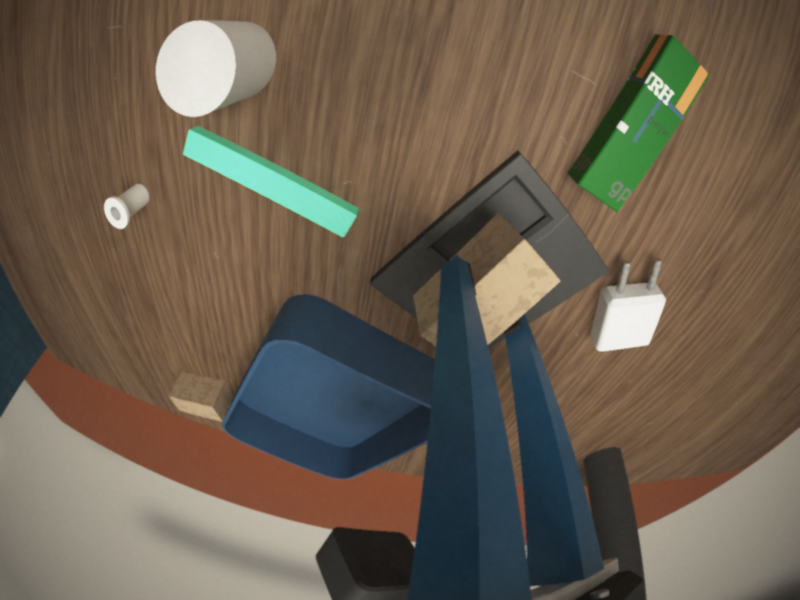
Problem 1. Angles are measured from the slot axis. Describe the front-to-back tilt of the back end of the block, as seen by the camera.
Leaning toward the camera
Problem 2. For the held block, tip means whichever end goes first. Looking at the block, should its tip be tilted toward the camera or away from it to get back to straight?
toward
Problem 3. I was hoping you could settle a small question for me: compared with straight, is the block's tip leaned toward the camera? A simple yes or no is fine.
No
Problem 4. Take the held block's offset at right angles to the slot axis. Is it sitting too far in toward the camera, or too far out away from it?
Too far out away from it
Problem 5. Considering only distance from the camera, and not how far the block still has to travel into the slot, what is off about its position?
It is too far from the camera
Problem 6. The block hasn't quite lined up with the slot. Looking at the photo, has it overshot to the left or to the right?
It has overshot to the left.
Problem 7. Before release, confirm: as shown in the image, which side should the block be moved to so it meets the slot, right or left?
Right
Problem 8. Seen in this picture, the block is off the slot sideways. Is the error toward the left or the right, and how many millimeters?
Toward the left, 9.5 mm
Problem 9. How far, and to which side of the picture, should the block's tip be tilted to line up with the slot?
11° to the right
